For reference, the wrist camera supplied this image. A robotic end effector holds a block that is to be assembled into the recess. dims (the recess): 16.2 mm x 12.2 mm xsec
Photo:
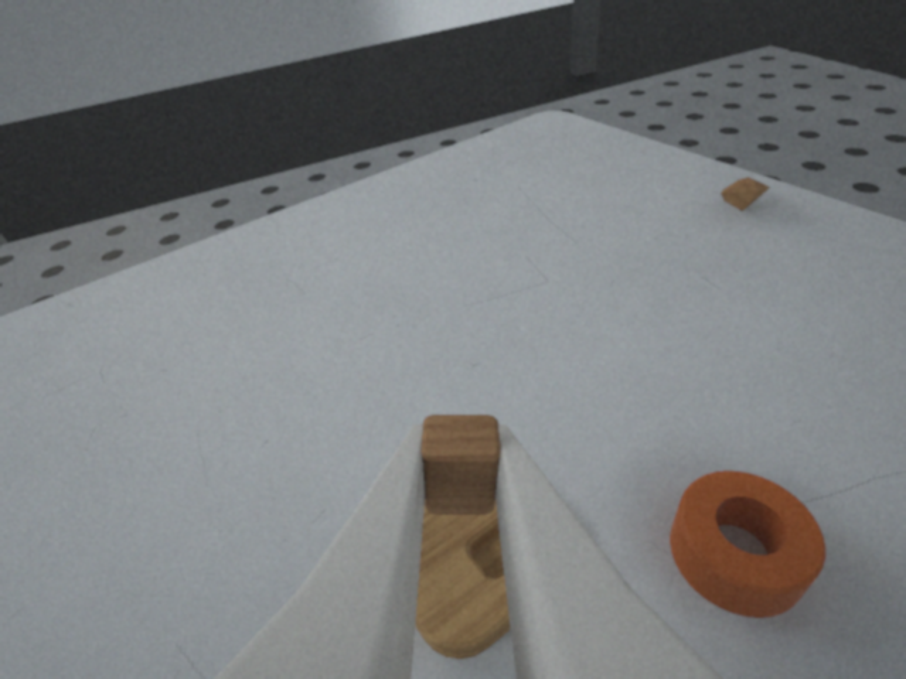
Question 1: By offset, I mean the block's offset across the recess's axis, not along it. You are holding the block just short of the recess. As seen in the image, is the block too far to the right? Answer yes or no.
No
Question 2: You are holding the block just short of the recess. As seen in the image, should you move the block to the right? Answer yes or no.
Yes
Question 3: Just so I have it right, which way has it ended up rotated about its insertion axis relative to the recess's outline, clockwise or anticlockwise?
Clockwise
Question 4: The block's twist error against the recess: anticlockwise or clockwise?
The twist error is clockwise.
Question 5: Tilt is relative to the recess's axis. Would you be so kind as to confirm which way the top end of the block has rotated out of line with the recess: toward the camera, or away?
Toward
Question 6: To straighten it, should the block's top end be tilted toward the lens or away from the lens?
Away from the lens, 4 degrees.
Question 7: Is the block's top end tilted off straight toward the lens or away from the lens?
Toward the lens, 4 degrees.
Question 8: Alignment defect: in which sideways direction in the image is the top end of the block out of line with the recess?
Right
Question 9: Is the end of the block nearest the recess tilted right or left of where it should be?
left
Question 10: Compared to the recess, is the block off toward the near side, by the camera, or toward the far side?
Toward the near side, 5.1 mm.
